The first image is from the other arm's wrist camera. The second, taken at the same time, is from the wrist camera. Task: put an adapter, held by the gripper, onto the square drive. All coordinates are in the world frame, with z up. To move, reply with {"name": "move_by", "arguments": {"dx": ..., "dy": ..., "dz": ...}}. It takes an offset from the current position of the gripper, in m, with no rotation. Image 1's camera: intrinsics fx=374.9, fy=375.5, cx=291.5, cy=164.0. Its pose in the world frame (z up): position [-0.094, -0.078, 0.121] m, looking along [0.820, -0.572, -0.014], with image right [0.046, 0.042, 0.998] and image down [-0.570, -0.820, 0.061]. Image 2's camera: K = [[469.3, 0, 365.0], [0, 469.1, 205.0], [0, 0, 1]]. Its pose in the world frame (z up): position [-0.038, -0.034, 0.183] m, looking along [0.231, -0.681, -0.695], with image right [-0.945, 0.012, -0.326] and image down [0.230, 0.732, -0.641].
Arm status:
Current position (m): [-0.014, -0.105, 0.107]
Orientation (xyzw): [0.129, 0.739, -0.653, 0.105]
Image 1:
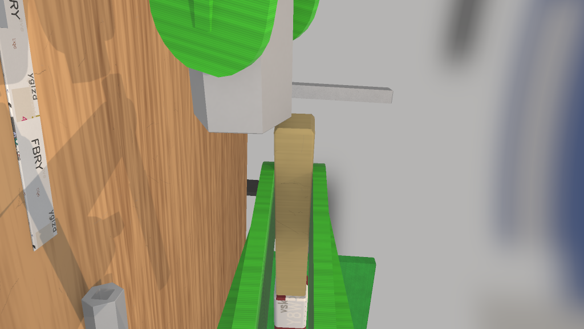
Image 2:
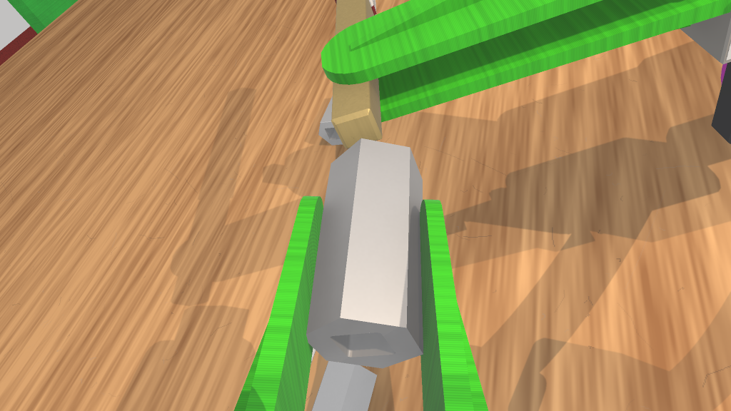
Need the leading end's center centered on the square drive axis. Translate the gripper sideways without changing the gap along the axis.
{"name": "move_by", "arguments": {"dx": 0.001, "dy": 0.000, "dz": 0.012}}

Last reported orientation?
[0.129, 0.739, -0.653, 0.105]

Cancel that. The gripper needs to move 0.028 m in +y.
{"name": "move_by", "arguments": {"dx": 0.000, "dy": 0.028, "dz": 0.000}}
